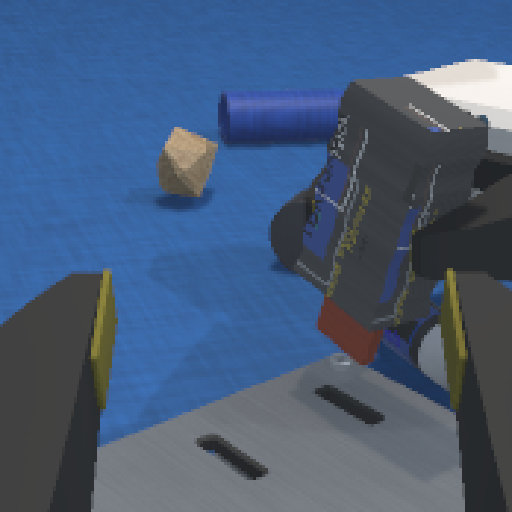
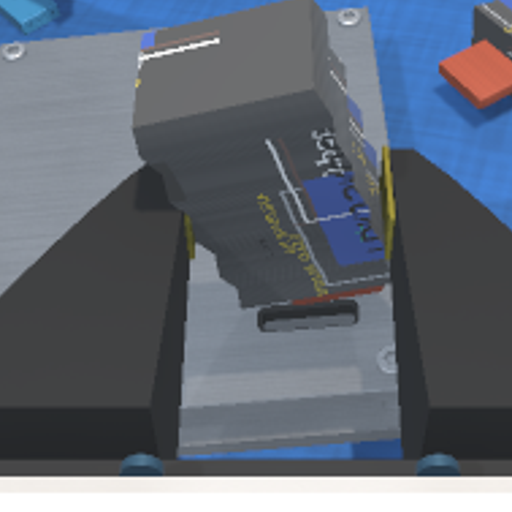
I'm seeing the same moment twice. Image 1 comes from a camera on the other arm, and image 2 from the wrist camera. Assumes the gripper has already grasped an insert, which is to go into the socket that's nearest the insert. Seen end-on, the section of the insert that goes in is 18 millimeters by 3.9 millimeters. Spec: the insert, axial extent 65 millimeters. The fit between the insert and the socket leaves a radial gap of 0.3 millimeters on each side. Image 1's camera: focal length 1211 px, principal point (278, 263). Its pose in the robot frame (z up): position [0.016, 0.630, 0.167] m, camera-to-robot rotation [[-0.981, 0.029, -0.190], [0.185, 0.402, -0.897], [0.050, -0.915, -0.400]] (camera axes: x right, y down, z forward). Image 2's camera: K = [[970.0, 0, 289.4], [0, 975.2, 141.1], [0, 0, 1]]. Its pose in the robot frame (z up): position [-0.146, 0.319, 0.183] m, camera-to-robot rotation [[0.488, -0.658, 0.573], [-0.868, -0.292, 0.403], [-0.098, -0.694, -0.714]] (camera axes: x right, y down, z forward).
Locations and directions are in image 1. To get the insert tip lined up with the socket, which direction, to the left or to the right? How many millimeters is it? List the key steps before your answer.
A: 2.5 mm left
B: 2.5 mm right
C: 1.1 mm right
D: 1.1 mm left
Lower end at (343, 344), socket at (348, 404)
Gap along the axis ≈ 12.4 mm
Pushed straight in, it lands at (339, 389)
Its miss has a component of 10.4 px to the left
Scale that way ≈ 4.1 px/mm
Offset = 10.4 / 4.1 = 2.5 mm
Answer: B
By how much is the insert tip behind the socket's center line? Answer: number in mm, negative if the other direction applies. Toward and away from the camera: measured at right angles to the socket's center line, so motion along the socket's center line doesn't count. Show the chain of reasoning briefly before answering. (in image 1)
Image 1: lower end at (343, 344), socket at (348, 404)
Image 2: lower end at (338, 290), socket at (308, 315)
Let g be the gap along the axis, d the offset away from image 1's camera, and s the offset to the right in image 1
s ≈ -2.5 mm
In image 1 it looks 14.2 mm out along the axis: 0.87 g + 0.5 d = 14.2
In image 2 it looks 3.8 mm out along the axis: 0.56 g - 0.65 d - 0.51 s = 3.8
Solving: g = 12.4 mm, d = 6.8 mm
Answer: +6.8
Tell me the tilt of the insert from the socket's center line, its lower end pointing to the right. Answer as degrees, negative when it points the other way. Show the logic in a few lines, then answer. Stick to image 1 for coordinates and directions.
Lower end at (343, 344)
50 mm back along its center line: (401, 162)
If it were straight, that would be at (359, 148)
The difference has a component of 42.9 px to the right
At about 4.46 px/mm, that's 42.9 / 4.46 = 9.6 mm
Its back end leans asin(9.6 / 50) = 11° that way, so its lower end points to the left
Answer: -11
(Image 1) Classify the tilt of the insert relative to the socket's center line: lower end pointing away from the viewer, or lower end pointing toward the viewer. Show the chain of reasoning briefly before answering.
If it were straight, the insert would be seen about 63° from end-on
It's seen about 59° from end-on
Its back end leans 63 - 59 = 4° toward the viewer, so its lower end points away from the viewer
Answer: away
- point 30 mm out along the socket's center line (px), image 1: (358, 292)
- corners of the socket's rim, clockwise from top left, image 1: (315, 392), (328, 386), (383, 417), (370, 423)
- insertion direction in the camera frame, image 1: [-0.05, 0.92, 0.40]
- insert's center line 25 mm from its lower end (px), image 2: (301, 216)
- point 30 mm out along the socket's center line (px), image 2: (293, 219)
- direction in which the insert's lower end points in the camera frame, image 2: [0.29, 0.61, 0.74]
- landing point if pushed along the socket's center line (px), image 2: (342, 327)
